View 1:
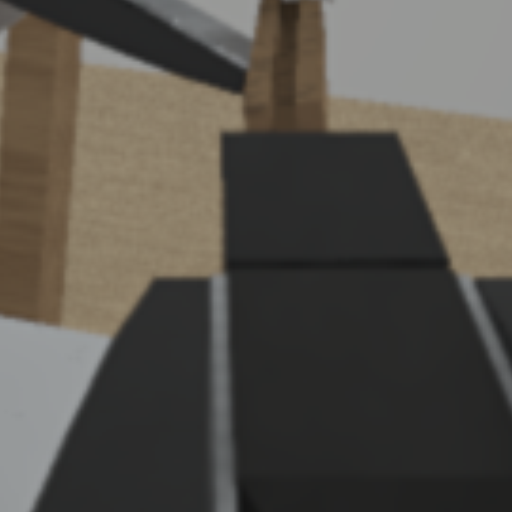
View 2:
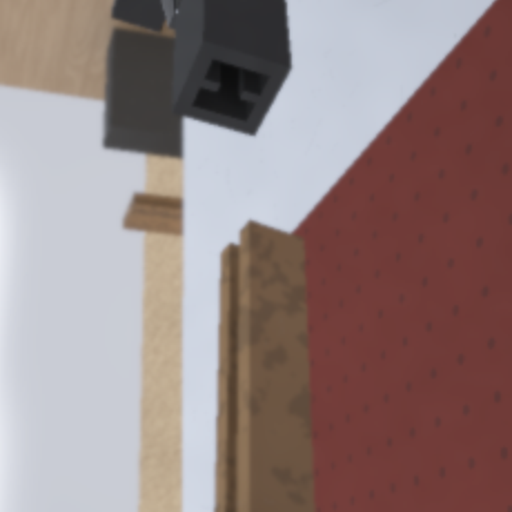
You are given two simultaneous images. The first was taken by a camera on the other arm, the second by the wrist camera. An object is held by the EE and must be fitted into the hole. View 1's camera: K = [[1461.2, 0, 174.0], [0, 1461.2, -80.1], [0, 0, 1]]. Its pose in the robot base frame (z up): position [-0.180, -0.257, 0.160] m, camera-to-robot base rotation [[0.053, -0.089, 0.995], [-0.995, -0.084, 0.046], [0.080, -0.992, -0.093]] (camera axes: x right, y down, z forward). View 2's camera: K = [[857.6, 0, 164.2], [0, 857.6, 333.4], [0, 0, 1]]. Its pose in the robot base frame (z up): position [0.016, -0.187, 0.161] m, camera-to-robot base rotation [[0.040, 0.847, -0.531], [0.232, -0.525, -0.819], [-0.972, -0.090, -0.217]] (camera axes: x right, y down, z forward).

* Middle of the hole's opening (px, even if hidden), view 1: (308, 214)
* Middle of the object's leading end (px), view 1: (286, 141)
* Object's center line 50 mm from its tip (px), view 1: (293, 13)
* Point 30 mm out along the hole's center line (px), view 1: (285, 94)
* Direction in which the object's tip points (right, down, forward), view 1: [-0.09, 0.17, -0.98]
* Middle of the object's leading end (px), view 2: (261, 245)
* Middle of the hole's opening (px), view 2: (230, 91)
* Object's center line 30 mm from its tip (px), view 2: (263, 479)
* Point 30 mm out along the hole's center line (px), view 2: (233, 257)
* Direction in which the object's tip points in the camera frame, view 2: [0.05, -0.85, 0.52]
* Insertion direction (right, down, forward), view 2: [0.03, -0.81, 0.58]
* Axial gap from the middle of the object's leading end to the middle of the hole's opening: 27.1 mm
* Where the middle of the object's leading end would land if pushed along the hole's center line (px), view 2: (254, 98)
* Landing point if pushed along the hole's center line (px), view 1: (306, 260)
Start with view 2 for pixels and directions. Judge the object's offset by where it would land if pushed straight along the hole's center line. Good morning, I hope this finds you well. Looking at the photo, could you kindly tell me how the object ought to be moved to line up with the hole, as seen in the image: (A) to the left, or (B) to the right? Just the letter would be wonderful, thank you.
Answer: A
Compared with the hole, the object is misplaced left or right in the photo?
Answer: Right
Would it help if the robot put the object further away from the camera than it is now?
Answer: No
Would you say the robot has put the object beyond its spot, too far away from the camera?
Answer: Yes
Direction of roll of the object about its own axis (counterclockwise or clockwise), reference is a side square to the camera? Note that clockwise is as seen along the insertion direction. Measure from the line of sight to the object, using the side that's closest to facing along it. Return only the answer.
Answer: Clockwise
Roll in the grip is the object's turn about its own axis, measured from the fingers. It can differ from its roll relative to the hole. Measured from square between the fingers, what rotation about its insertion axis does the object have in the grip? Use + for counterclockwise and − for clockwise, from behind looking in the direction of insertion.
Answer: -26°
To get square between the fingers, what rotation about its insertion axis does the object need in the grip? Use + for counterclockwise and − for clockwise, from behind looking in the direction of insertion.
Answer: 26°
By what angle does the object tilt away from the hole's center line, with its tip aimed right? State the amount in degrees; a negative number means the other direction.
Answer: 2
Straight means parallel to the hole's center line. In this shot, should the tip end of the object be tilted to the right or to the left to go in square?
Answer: It should be tilted to the left.
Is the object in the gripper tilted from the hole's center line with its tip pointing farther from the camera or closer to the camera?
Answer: Closer
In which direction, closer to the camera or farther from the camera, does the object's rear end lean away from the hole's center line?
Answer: Farther
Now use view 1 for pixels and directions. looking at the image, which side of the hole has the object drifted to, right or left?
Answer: left
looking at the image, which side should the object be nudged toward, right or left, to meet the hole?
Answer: right
